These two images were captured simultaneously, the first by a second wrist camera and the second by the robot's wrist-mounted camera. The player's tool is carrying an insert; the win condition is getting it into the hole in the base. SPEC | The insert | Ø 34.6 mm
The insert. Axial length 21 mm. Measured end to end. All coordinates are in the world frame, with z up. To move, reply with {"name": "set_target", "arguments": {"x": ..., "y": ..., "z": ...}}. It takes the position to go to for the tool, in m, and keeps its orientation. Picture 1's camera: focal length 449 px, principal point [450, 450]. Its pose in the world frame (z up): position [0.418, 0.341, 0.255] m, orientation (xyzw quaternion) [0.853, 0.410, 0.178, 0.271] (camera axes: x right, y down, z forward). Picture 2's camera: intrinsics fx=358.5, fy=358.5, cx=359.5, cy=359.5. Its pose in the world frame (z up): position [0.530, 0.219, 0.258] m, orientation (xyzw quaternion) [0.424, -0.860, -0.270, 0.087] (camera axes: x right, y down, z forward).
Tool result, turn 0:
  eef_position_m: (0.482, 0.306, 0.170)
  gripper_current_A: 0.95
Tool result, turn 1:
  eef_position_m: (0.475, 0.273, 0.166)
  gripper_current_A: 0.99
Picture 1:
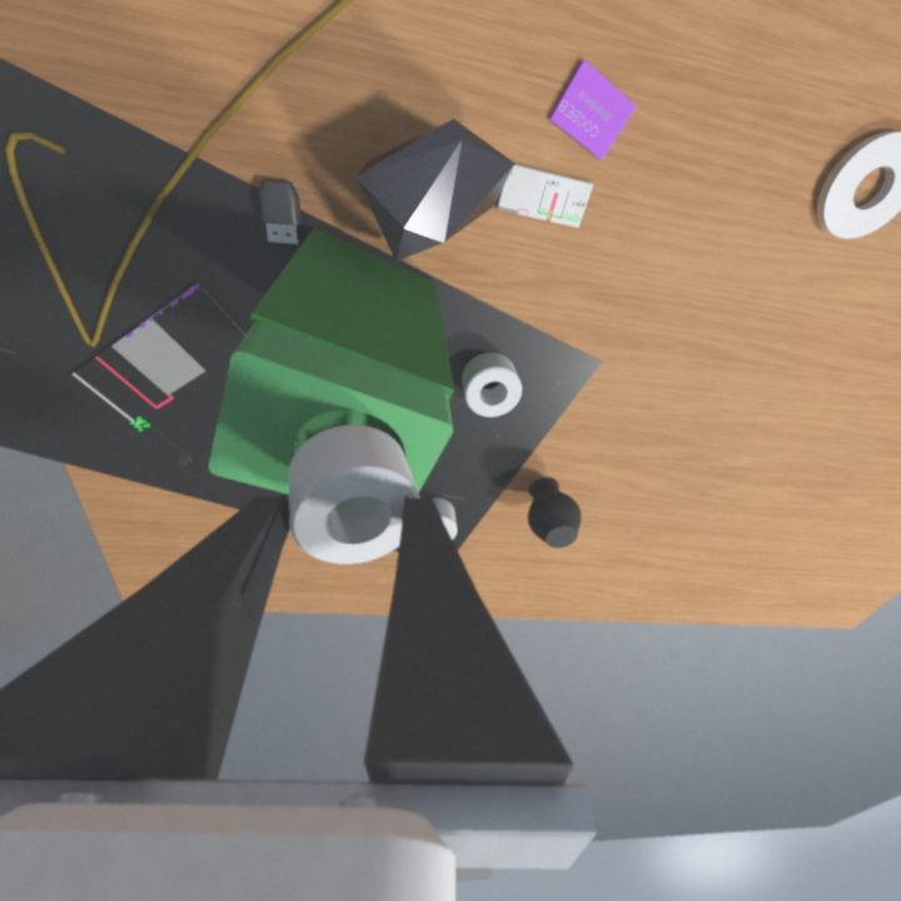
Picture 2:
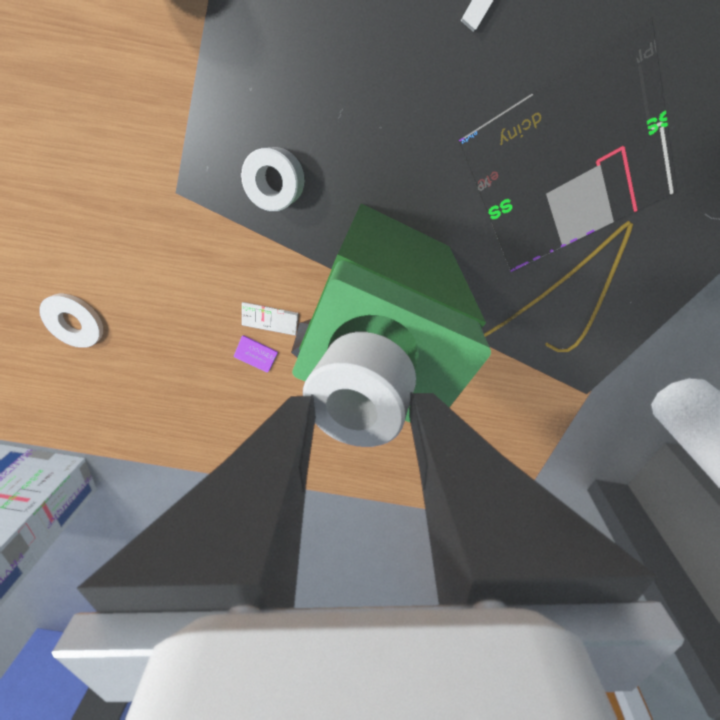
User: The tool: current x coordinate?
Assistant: 0.475
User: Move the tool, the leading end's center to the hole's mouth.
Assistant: {"name": "set_target", "arguments": {"x": 0.476, "y": 0.271, "z": 0.156}}
